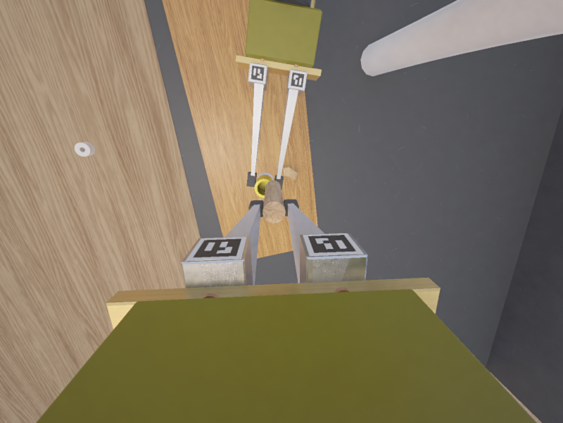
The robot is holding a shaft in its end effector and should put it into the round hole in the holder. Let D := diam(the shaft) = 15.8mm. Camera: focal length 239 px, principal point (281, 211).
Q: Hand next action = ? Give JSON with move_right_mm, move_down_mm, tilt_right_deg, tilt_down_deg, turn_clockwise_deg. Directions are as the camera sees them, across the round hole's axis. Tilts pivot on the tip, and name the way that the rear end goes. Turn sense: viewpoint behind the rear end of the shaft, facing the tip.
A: {"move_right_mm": -10.0, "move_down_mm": 4.2, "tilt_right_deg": 0, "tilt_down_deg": 0, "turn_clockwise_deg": 0}

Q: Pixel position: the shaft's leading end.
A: (273, 187)

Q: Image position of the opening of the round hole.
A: (264, 188)

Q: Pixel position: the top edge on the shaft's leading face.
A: (273, 180)

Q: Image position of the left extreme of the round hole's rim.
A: (257, 188)

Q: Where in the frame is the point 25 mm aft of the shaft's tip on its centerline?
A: (273, 192)

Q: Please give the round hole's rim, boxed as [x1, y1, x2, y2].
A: [257, 181, 271, 195]

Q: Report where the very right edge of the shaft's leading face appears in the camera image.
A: (280, 187)

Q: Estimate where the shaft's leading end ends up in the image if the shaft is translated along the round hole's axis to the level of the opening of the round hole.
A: (273, 184)

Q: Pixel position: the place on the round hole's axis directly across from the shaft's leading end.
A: (263, 191)
